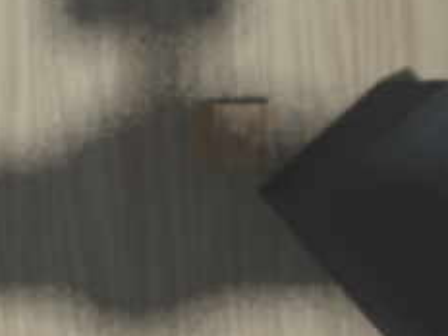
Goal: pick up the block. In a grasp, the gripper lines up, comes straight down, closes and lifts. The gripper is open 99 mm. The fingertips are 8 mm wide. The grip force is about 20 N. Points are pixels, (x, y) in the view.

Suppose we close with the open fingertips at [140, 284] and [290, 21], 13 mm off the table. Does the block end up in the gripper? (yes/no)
yes
